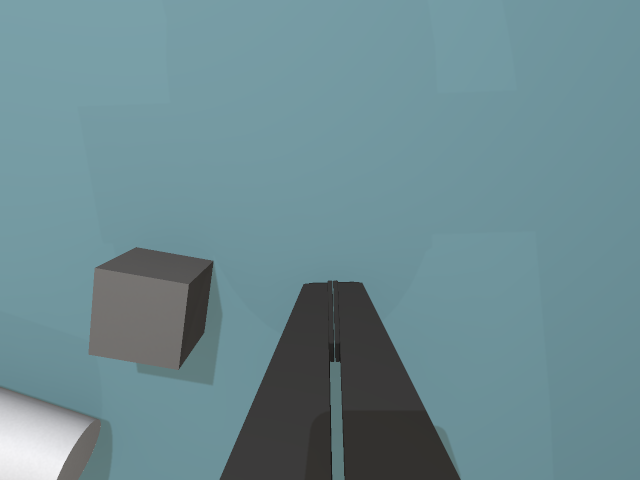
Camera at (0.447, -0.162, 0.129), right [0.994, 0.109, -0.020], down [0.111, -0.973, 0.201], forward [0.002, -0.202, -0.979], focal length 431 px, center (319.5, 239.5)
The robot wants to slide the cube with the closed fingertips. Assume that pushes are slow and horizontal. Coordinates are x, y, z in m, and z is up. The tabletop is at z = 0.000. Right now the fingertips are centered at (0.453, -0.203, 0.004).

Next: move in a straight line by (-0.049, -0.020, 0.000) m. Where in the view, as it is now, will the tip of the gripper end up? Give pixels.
(169, 335)

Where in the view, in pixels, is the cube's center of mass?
(155, 304)

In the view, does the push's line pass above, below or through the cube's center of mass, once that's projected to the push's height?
Below it

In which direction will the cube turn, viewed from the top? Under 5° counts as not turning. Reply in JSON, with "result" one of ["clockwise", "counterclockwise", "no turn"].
{"result": "clockwise"}
